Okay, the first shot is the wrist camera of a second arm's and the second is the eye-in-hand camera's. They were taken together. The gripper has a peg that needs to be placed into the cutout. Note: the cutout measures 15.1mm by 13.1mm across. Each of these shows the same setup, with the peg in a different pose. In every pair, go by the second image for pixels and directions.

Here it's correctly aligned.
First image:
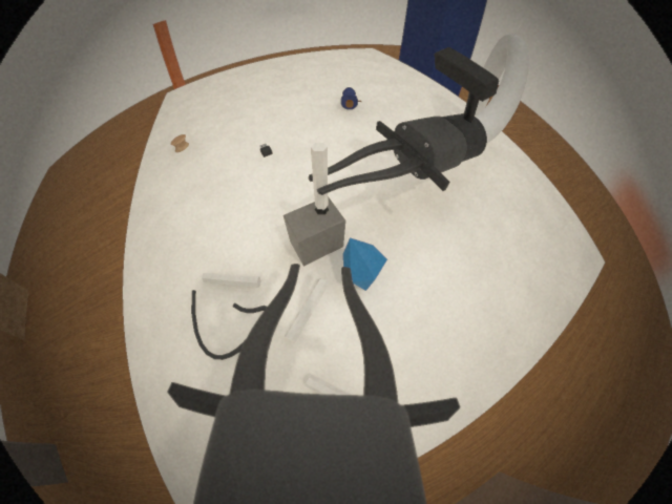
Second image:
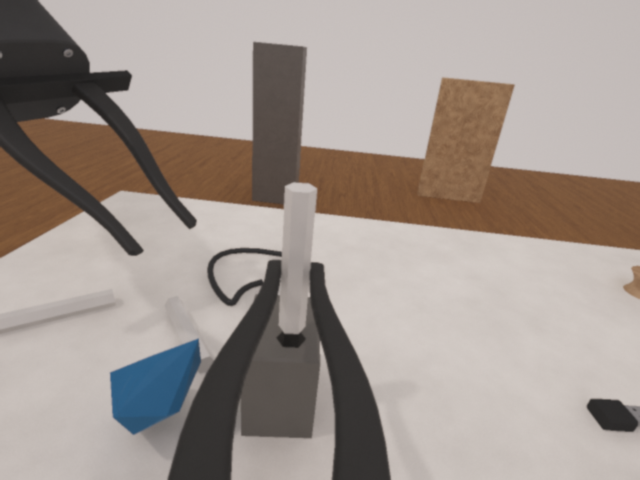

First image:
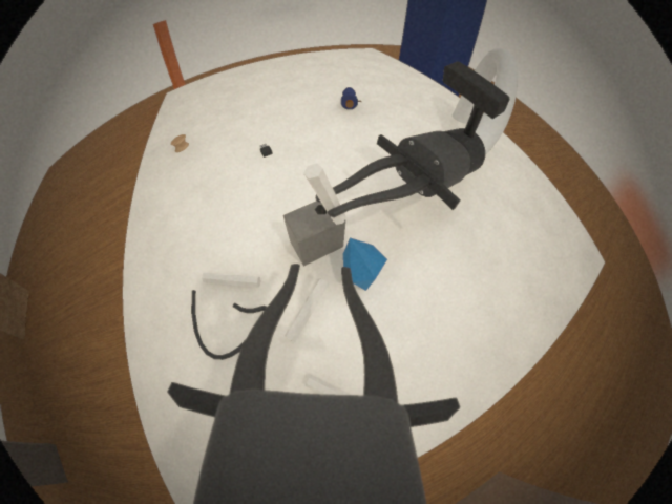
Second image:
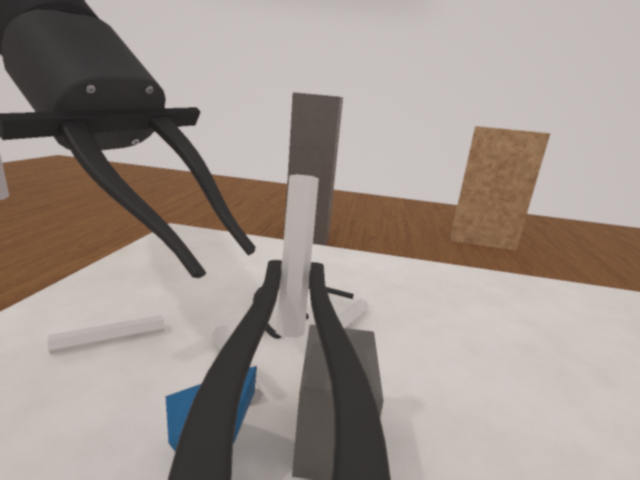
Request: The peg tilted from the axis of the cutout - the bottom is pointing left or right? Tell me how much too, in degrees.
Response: 1° right
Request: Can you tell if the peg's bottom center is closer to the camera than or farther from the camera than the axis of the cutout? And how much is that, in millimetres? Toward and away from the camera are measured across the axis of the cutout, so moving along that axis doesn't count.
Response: 2.7 mm closer
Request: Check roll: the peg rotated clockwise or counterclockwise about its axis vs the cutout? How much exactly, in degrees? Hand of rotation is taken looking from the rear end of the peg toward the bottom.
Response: 5° counterclockwise
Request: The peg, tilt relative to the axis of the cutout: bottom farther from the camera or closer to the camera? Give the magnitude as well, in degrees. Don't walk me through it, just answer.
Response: 18° closer
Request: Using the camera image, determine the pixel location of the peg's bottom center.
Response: (290, 333)

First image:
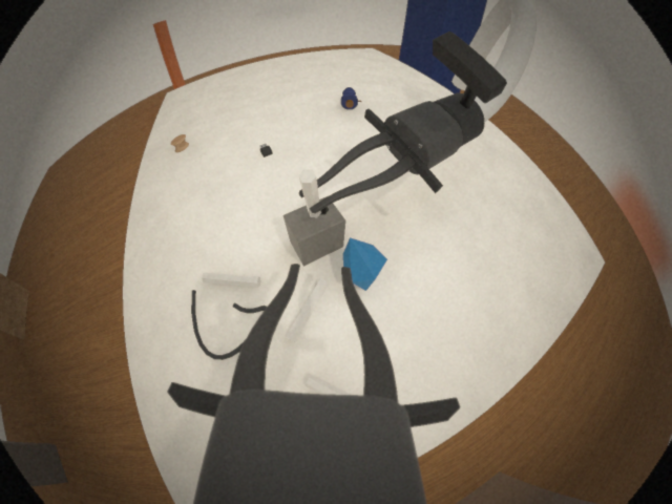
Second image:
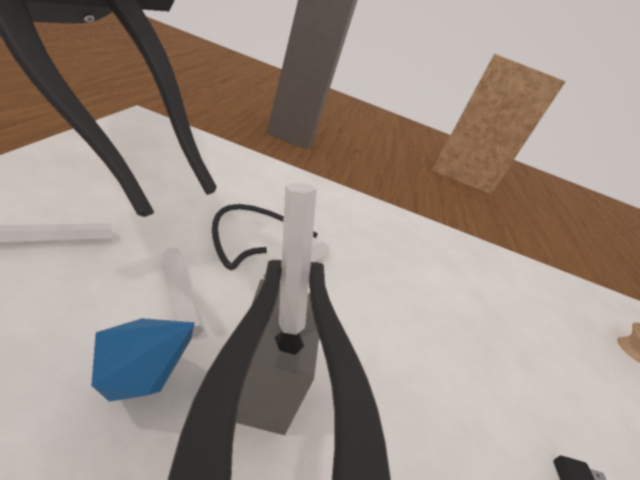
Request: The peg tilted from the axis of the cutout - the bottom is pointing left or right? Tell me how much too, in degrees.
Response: 14° right
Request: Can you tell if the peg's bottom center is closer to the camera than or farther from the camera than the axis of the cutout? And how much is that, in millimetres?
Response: 8.2 mm farther
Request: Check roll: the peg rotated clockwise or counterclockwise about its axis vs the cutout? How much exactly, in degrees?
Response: 4° clockwise
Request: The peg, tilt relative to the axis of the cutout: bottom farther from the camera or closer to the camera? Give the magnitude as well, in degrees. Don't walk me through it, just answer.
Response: 6° closer
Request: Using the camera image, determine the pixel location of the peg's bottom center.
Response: (291, 325)

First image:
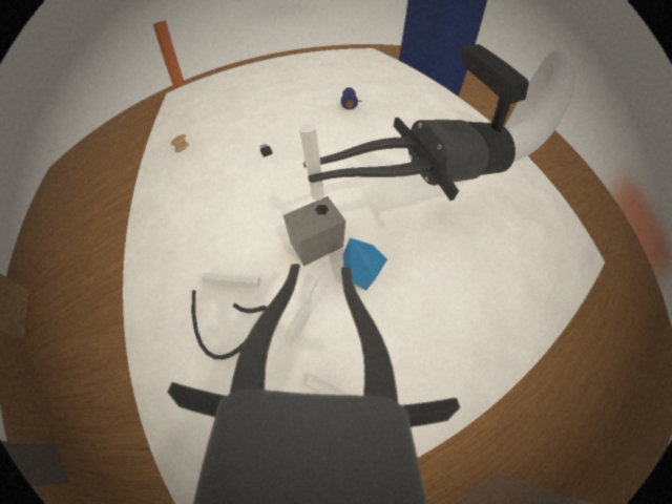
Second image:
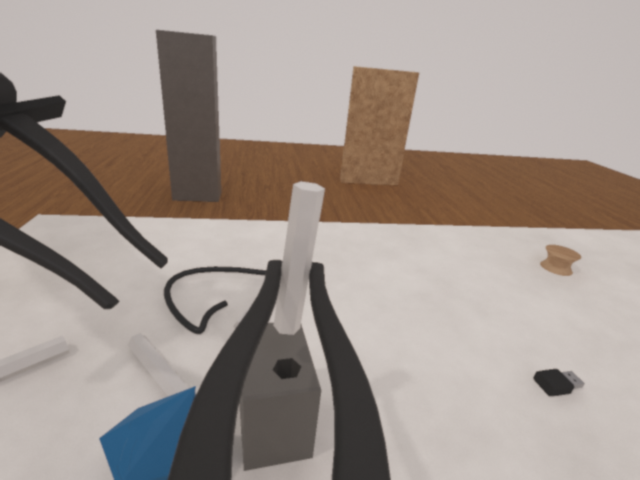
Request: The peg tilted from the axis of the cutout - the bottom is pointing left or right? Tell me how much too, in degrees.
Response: 5° left
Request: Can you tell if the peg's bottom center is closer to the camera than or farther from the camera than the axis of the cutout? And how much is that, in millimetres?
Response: 3.4 mm farther
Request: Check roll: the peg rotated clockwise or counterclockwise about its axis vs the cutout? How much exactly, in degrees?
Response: 11° clockwise
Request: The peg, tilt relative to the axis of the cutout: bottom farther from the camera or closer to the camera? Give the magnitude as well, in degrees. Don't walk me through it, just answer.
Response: 3° closer
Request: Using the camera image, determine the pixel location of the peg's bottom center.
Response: (286, 326)

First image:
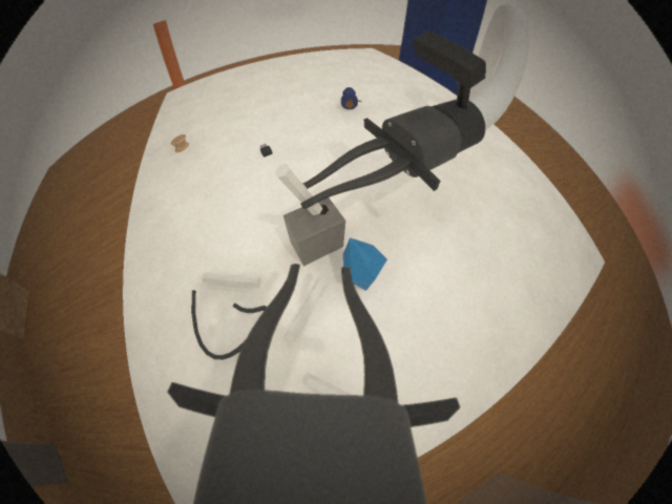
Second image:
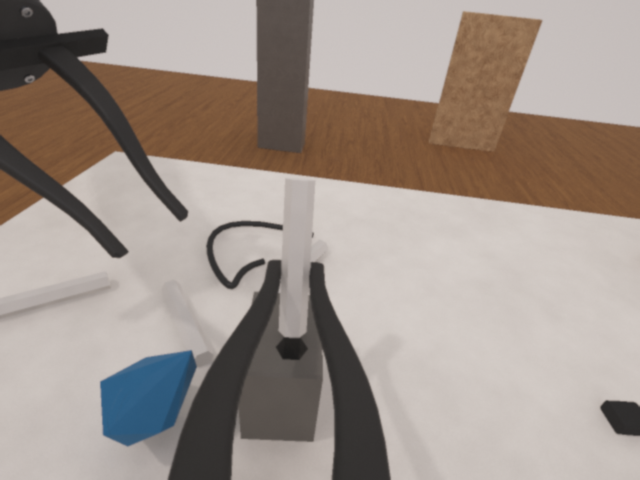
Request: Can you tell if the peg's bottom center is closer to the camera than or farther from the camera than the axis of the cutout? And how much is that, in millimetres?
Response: 6.2 mm farther
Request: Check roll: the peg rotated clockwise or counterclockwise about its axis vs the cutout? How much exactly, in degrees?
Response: 1° counterclockwise
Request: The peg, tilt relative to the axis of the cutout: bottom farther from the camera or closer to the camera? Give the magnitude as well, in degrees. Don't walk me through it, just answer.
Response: 22° closer
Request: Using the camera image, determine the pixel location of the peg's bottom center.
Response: (292, 331)

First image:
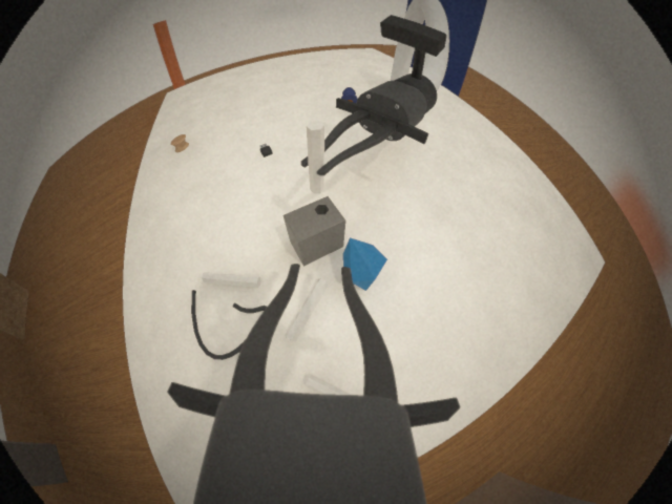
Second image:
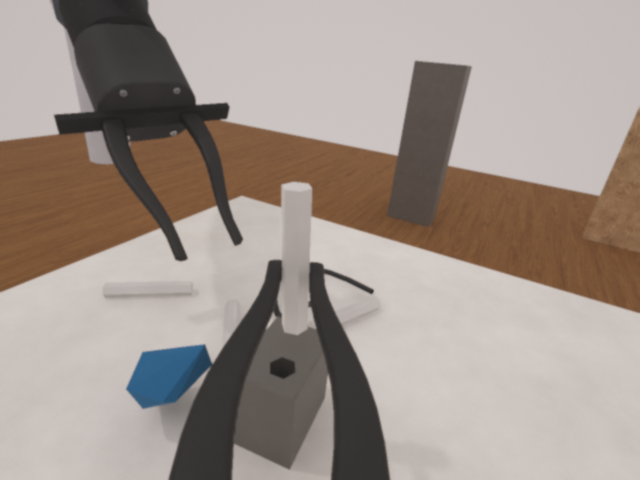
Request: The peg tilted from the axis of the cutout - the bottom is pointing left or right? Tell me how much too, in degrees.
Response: 2° right
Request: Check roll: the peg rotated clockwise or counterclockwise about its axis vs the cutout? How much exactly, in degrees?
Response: 7° counterclockwise
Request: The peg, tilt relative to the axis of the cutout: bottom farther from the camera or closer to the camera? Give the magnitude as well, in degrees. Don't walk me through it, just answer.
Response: 1° closer
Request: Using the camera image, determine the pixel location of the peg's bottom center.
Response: (294, 326)
